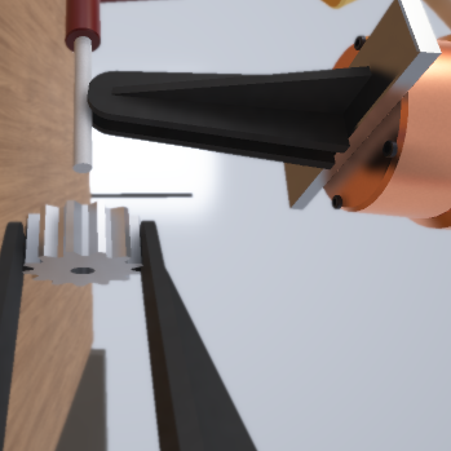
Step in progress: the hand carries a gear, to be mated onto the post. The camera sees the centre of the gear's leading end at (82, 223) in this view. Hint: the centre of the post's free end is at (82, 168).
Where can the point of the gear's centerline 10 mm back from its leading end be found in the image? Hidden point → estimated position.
(82, 257)

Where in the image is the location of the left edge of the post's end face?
(72, 168)

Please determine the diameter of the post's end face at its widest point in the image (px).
20 px

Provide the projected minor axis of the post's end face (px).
10 px

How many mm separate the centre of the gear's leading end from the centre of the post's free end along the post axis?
19.4 mm

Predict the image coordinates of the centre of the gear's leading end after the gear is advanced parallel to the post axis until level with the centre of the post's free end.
(82, 166)

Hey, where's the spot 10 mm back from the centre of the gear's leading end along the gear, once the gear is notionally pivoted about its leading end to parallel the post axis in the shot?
(82, 256)

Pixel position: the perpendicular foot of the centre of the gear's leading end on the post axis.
(82, 225)

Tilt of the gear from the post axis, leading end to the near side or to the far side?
near side

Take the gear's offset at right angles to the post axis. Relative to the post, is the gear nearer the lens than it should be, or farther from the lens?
Nearer

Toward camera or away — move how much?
1.3 mm away from the camera.
